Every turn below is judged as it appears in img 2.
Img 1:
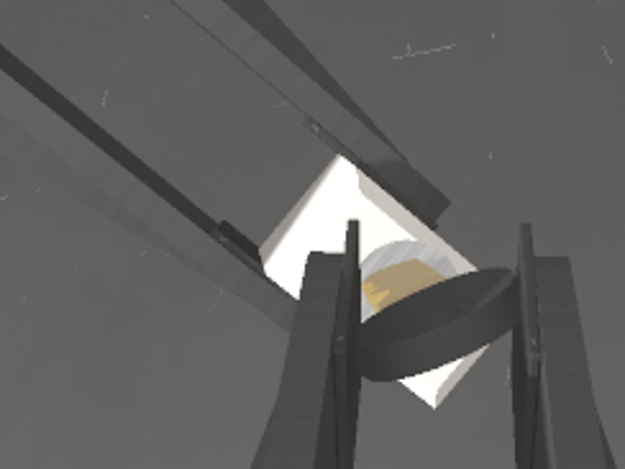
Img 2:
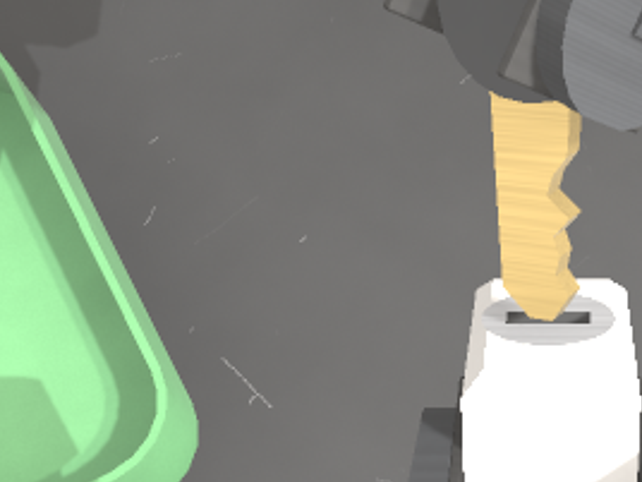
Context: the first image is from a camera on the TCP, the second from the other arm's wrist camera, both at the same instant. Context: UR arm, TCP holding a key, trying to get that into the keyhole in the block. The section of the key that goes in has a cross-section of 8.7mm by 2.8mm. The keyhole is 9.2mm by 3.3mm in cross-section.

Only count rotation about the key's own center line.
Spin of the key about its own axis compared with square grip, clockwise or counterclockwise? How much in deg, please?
24° counterclockwise
